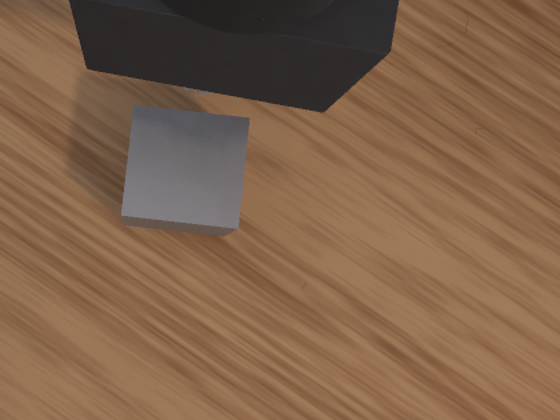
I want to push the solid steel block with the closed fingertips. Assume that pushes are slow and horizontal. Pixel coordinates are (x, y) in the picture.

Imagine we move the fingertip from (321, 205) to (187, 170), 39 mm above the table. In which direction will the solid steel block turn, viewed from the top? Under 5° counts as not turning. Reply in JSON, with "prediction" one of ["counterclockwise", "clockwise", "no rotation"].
{"prediction": "no rotation"}
